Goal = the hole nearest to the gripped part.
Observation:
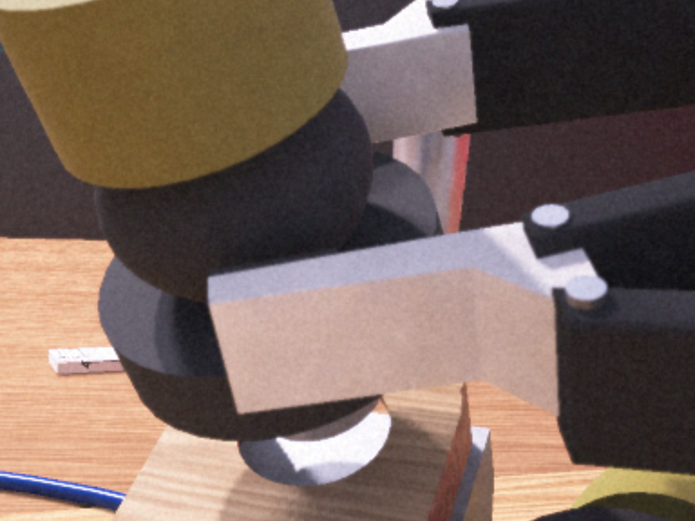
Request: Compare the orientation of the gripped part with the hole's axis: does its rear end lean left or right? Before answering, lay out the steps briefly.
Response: Tip at x=320, y=391
50 mm back along its center line: x=231, y=169
If it were straight, that would be at x=269, y=159
The difference has a component of 39.8 px left
At about 6.43 px/mm, that's 39.8 / 6.43 = 6.2 mm
Its rear end leans asin(6.2 / 50) = 7° that way, so its tip points right
Answer: Left

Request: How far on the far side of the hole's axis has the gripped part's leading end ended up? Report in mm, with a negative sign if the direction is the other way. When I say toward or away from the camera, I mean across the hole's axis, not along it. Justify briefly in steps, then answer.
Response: Tip at x=320, y=391, hole at x=312, y=426
Gap along the axis ≈ 7.4 mm
Pushed straight in, it lands at x=327, y=420
Its miss has a component of 1.8 px away from the camera
Scale that way ≈ 3.86 px/mm
Offset = 1.8 / 3.86 = 0.5 mm
Answer: 0.5
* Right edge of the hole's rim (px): x=388, y=408
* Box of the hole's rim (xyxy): [236, 372, 389, 486]
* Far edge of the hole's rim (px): x=301, y=374
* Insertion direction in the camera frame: [0.17, 0.81, 0.56]
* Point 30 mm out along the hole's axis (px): x=283, y=301
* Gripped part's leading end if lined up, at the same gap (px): x=305, y=397
